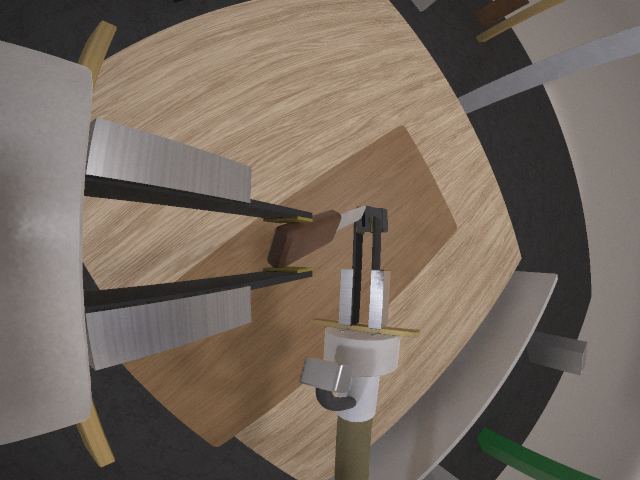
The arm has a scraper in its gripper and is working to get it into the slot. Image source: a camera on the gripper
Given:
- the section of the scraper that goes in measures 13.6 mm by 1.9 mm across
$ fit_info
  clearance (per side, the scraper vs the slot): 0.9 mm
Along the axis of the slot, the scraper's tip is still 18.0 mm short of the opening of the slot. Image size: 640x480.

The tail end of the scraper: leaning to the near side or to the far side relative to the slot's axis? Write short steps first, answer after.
Tip at [363, 211]
50 mm back along its center line: [343, 220]
If it were straight, that would be at [342, 208]
The difference has a component of 2.8 px to the near side
At about 1.16 px/mm, that's 2.8 / 1.16 = 2.4 mm
Its tail end leans asin(2.4 / 50) = 3° that way, so its tip points to the far side
So: Near side

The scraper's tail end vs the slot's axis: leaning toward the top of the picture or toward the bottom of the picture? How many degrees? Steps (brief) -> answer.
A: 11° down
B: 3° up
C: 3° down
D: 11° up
Tip at [363, 211]
50 mm back along its center line: [343, 220]
If it were straight, that would be at [342, 208]
The difference has a component of 11.7 px toward the bottom of the picture
At about 1.27 px/mm, that's 11.7 / 1.27 = 9.2 mm
Its tail end leans asin(9.2 / 50) = 11° that way, so its tip points toward the top of the picture
So: A

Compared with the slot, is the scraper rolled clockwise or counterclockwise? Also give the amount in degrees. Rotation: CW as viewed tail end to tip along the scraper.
29° clockwise

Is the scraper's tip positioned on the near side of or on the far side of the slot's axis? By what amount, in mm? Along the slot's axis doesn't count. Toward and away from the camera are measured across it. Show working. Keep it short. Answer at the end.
Tip at [363, 211], slot at [363, 219]
Gap along the axis ≈ 18.0 mm
Pushed straight in, it lands at [369, 212]
Its miss has a component of 5.4 px to the near side
Scale that way ≈ 0.92 px/mm
Offset = 5.4 / 0.92 = 5.9 mm
So: 5.9 mm to the near side

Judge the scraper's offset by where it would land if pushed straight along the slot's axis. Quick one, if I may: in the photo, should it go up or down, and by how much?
Down, 7.0 mm

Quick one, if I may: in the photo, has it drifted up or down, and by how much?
Up, 7.0 mm

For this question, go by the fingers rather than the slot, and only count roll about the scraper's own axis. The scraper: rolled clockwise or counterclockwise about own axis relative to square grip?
Clockwise

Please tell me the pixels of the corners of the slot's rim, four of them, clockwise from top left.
[361, 211], [364, 211], [365, 226], [361, 226]

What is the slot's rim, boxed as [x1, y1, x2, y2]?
[361, 211, 365, 226]

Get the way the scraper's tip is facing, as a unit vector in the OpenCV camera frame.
[0.46, -0.23, 0.86]
